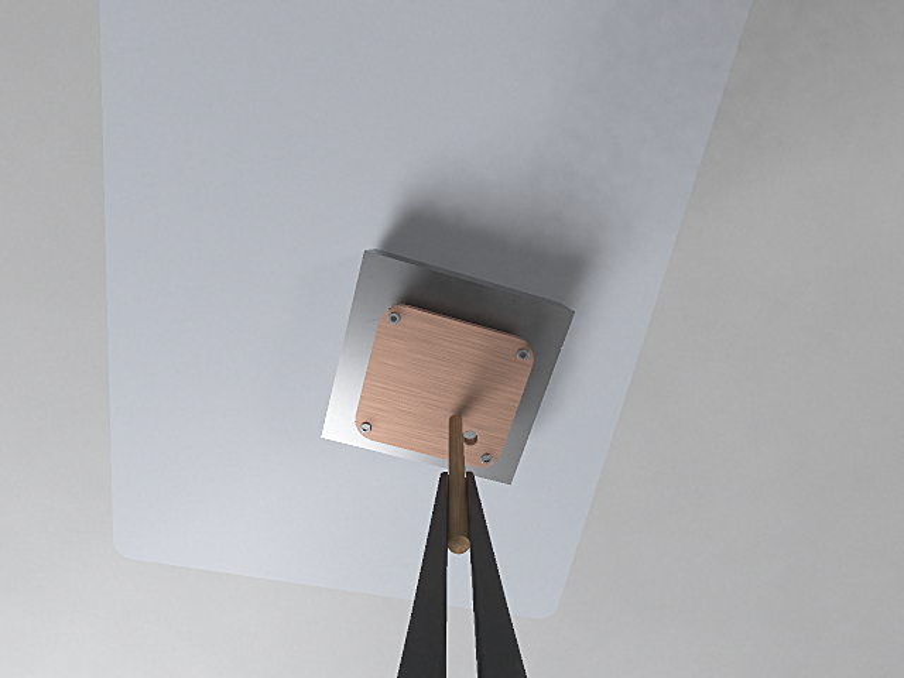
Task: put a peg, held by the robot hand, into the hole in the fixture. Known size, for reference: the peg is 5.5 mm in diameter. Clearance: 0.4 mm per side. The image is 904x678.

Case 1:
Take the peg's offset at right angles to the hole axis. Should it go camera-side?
No.
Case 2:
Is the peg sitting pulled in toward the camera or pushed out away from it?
Pulled in toward the camera, 9 mm.
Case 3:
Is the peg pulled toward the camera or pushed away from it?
pulled
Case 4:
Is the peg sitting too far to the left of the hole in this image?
Yes
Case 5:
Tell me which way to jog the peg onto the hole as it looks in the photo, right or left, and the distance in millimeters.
Right, 6 millimeters
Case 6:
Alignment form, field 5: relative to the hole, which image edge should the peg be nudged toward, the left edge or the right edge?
Right edge
